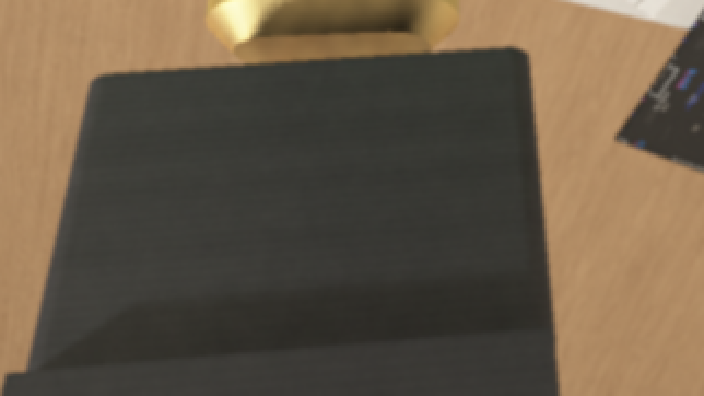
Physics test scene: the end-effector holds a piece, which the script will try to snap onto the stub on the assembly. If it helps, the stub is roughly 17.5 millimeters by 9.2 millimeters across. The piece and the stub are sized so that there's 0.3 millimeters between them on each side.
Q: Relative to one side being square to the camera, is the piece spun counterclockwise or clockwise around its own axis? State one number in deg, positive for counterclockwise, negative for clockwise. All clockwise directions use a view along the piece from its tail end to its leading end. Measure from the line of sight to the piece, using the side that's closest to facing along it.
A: 9.1
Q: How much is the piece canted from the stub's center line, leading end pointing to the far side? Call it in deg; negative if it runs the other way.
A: 5.6
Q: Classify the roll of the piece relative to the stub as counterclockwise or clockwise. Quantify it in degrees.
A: 0.0°
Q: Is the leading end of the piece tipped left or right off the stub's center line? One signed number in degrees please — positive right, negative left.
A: -0.8
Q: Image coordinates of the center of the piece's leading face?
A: (331, 122)
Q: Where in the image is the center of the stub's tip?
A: (332, 50)
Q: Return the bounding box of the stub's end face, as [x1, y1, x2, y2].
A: [233, 32, 429, 66]
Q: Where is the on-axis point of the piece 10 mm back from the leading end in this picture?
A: (323, 281)
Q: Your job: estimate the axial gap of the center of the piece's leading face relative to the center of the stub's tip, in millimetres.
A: 5.0 mm
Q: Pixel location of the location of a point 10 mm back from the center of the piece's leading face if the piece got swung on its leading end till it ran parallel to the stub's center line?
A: (320, 285)
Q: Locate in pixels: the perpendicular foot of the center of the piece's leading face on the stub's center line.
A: (327, 121)
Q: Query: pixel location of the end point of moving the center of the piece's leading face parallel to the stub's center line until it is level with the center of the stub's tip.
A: (335, 50)
